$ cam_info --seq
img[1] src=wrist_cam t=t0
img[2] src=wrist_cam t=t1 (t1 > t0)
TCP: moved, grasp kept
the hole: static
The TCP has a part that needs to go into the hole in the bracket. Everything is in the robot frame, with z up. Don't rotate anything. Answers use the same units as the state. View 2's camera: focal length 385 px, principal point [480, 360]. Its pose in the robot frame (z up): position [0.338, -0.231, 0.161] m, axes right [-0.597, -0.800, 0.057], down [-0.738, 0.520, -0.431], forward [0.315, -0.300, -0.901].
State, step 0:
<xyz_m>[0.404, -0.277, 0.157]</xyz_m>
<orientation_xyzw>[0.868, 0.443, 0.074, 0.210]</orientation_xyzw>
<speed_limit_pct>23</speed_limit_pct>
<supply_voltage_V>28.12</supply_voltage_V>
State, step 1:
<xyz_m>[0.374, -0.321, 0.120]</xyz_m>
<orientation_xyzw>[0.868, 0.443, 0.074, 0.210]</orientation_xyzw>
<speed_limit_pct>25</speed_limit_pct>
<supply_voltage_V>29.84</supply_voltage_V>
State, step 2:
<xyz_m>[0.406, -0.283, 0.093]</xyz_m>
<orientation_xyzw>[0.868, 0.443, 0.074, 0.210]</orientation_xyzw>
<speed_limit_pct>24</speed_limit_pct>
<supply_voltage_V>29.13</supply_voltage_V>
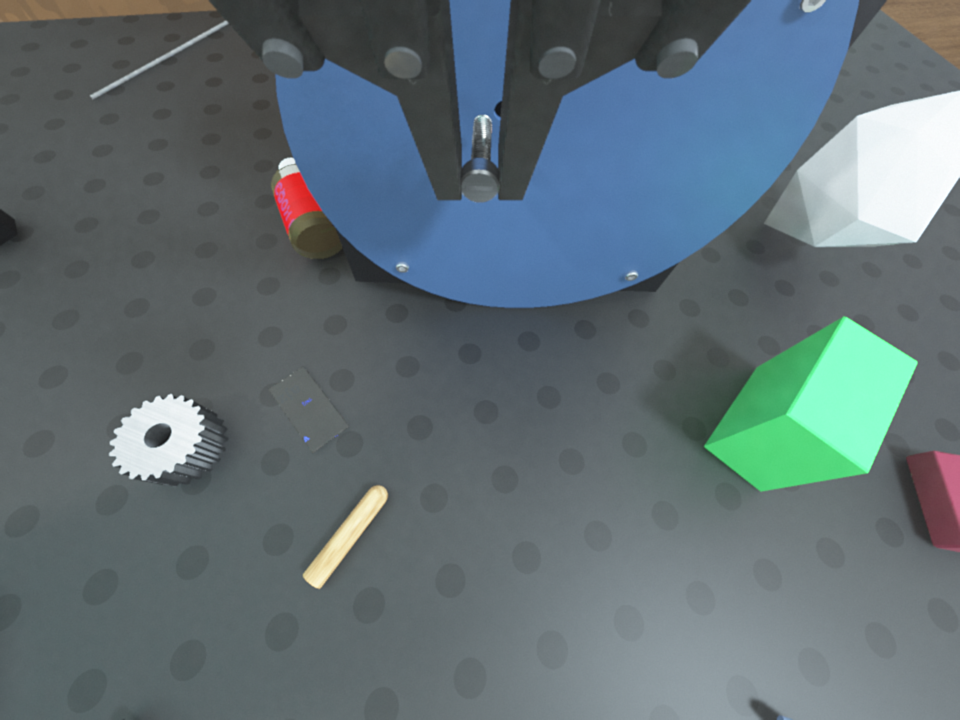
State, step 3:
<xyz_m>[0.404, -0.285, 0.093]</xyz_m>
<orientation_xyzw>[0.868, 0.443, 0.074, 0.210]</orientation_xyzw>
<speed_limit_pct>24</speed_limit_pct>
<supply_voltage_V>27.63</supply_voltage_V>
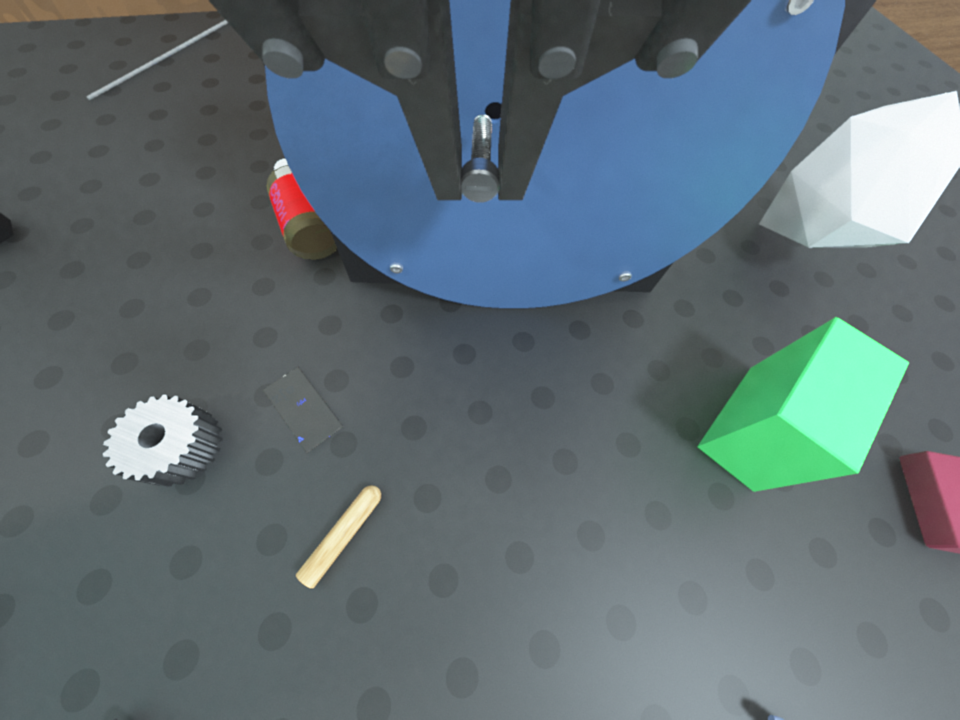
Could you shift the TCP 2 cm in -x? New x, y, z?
[0.384, -0.285, 0.093]

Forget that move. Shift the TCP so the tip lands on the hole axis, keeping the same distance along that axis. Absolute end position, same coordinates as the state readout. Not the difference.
[0.402, -0.288, 0.093]
